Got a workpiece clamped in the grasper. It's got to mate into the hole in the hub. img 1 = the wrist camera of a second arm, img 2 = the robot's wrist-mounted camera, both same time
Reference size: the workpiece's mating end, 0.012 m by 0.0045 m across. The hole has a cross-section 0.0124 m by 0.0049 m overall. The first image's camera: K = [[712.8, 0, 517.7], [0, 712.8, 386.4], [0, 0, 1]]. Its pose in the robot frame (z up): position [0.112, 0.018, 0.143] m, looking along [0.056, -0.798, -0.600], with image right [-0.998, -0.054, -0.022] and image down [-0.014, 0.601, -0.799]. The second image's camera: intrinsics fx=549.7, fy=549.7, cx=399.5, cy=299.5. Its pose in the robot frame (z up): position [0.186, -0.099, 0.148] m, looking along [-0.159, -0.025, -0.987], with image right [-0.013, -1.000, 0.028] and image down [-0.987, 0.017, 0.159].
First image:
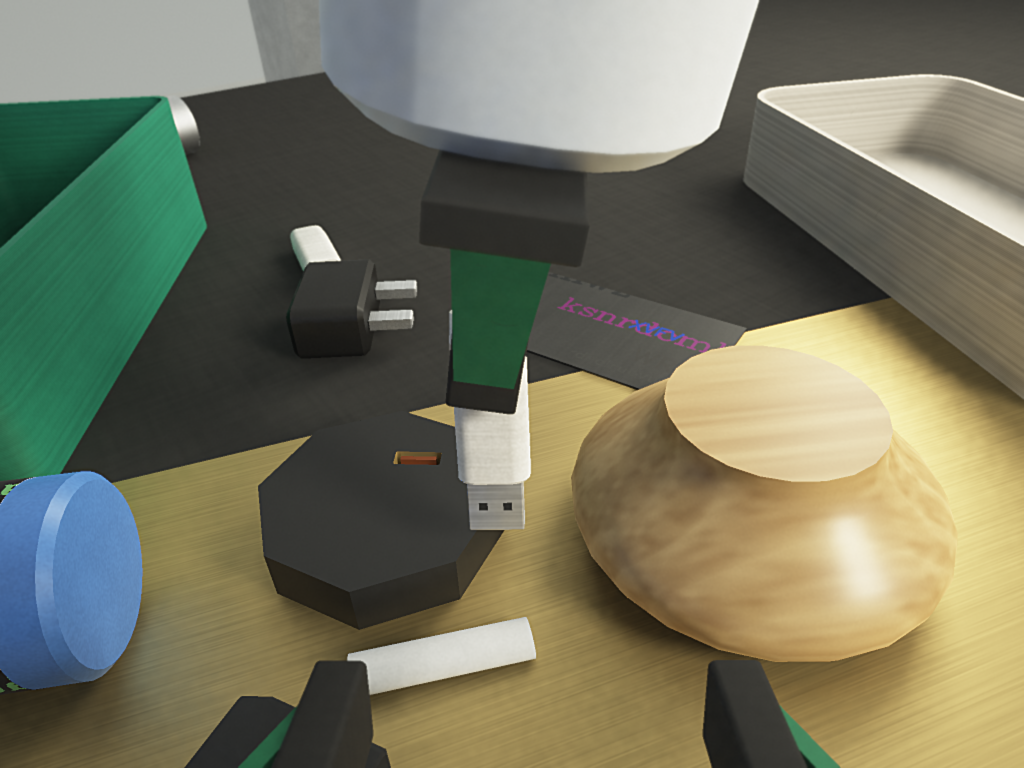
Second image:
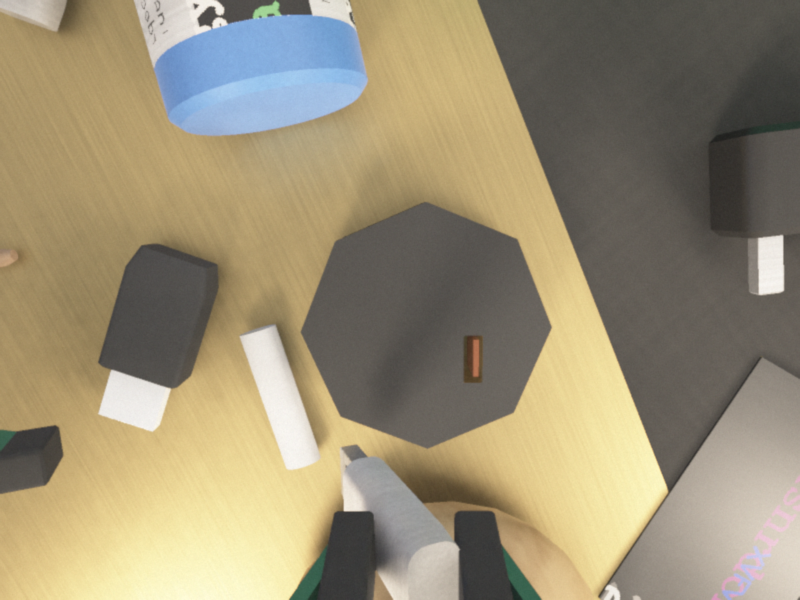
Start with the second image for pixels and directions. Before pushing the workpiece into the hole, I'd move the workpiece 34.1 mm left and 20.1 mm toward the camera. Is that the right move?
No. That move goes the wrong way. Tilt the workpiece's back end 20.3° left, pivoting on its tip. Move the workpiece 34.1 mm right and 20.1 mm toward the camera. Then slide it straight in.
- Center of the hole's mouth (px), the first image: [417, 458]
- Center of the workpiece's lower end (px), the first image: [497, 525]
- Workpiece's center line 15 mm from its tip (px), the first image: [494, 462]
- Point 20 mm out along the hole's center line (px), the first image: [409, 398]
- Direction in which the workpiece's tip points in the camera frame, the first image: [0.04, 0.96, 0.29]
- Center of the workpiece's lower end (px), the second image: [349, 468]
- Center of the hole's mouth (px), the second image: [473, 359]
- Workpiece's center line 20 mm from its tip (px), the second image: [376, 506]
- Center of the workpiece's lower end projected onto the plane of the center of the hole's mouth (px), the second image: [351, 452]
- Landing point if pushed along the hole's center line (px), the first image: [499, 553]
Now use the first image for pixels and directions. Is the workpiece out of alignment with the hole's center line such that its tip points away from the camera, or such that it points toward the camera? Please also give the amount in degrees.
Toward, 20.3°
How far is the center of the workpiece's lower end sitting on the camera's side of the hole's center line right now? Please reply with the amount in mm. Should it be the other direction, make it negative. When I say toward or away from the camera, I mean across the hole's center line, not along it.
35.5
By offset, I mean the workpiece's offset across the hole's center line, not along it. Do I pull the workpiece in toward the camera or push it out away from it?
Push it out away from the camera, 35.5 mm.
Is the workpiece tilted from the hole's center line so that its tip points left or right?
Left
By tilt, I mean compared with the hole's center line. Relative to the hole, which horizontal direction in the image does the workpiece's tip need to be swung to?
Right
